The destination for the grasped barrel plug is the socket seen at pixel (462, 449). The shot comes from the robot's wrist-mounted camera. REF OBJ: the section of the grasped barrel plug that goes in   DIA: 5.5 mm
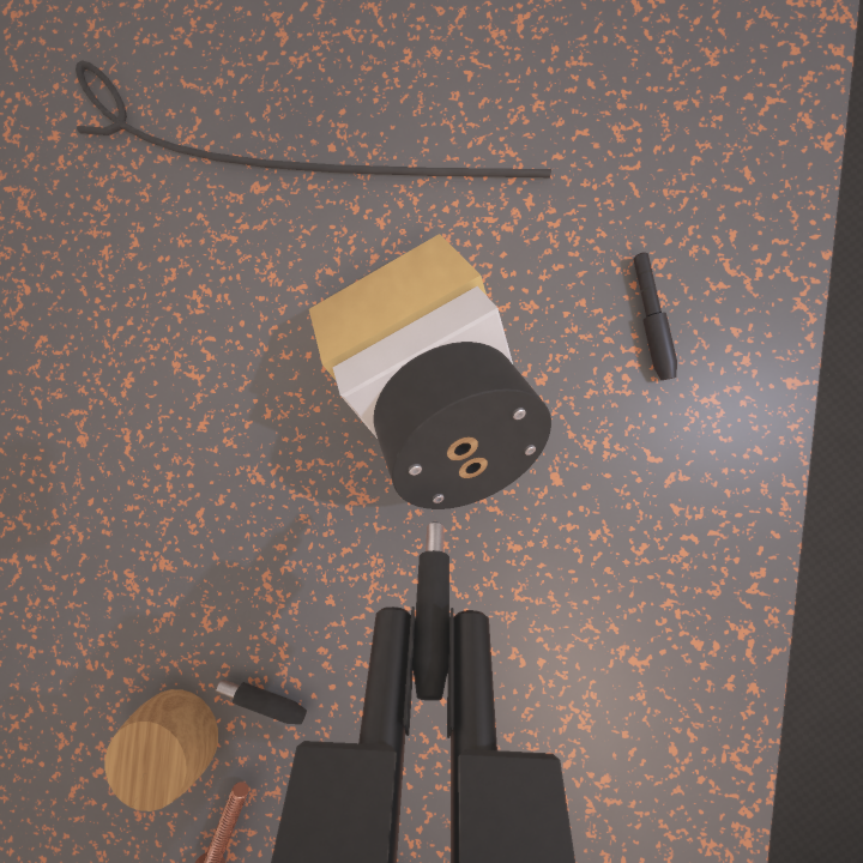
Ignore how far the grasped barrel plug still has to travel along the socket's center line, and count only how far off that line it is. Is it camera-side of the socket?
No.

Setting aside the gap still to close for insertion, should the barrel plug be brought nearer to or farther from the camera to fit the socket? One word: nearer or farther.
nearer

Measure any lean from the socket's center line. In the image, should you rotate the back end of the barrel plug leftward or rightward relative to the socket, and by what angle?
Rightward, 20.2°

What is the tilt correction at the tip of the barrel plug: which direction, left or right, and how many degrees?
Left, 20.2°

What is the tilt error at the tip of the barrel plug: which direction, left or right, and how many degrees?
Right, 20.2°

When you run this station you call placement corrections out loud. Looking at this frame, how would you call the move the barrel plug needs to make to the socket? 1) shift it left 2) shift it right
2

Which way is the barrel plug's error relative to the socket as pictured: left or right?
Left

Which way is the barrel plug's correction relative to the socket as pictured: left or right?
Right

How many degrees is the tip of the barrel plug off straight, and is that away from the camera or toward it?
6.8°, away from the camera

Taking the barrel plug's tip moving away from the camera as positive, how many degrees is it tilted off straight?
6.8°
